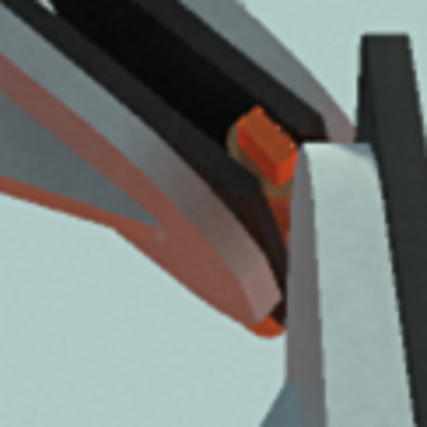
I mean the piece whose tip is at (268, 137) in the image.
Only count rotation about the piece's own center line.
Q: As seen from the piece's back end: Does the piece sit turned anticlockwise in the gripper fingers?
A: Yes
